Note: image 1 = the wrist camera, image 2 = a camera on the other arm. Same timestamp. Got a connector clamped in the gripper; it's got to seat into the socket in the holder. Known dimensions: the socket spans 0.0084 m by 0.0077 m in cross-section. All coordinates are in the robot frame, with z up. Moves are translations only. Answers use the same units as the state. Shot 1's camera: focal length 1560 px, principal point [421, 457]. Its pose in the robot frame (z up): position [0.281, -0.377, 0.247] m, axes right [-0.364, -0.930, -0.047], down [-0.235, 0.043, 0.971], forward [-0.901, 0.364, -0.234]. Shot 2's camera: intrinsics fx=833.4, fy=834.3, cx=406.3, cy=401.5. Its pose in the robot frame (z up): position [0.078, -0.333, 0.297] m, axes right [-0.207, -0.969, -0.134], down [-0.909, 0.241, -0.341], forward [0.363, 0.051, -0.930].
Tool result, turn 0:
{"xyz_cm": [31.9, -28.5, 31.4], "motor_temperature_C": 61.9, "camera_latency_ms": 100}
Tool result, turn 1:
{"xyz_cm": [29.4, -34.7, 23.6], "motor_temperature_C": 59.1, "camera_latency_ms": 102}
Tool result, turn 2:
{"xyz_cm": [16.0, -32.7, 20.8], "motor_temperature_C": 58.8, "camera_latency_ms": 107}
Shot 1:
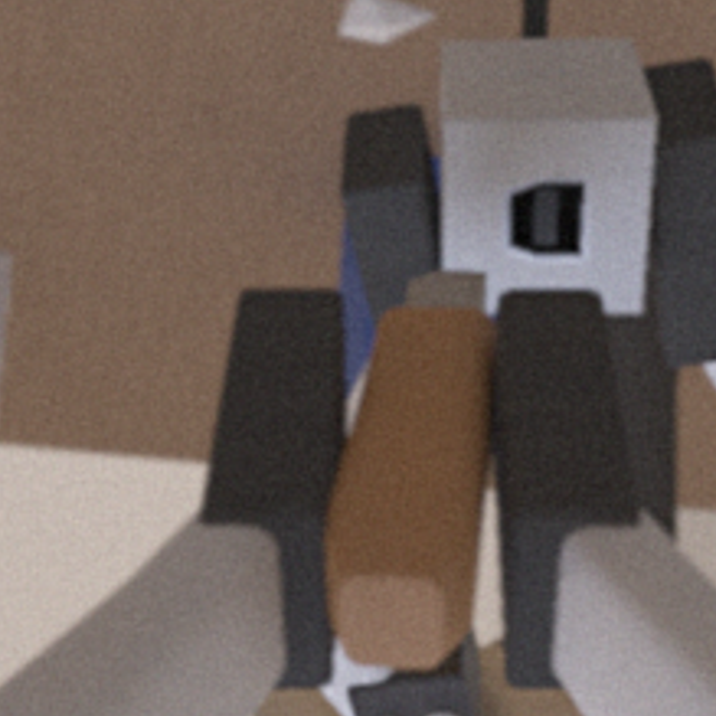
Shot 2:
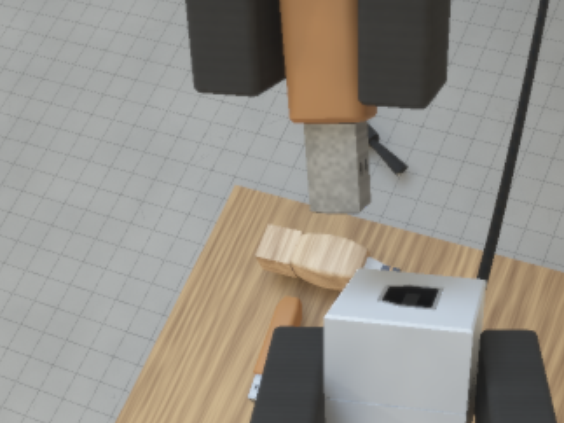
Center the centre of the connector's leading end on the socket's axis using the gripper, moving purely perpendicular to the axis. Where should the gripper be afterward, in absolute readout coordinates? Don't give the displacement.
[15.9, -33.7, 20.5]
